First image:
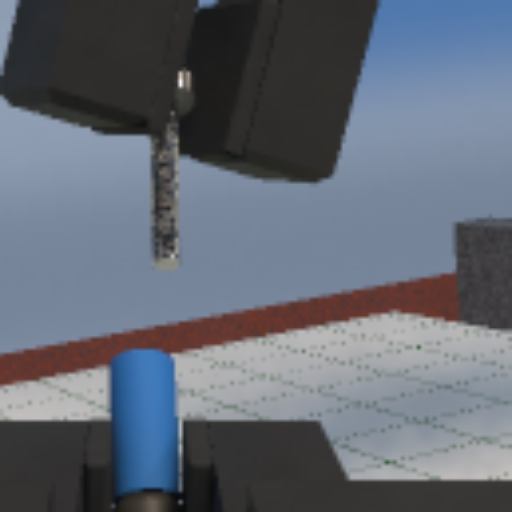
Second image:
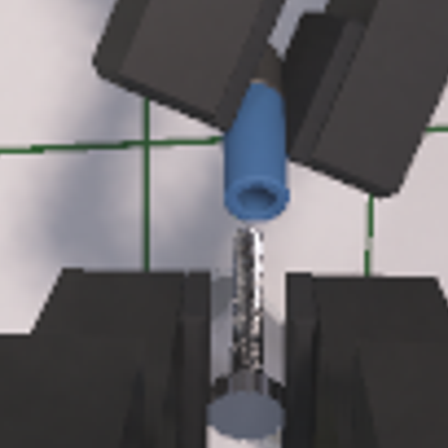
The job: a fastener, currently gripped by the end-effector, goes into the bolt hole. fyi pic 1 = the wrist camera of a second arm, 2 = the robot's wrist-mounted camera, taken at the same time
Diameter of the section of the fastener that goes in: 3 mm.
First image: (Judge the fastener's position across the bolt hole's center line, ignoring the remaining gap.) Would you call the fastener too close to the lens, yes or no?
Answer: Yes

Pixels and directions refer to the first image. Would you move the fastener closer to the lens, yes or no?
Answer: No

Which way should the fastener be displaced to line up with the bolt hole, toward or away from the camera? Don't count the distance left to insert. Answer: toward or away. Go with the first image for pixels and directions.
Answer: away

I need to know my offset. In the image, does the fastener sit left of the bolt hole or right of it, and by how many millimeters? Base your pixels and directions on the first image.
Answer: Right of it, 3.1 mm

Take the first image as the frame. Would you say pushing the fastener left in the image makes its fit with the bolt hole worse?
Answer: No
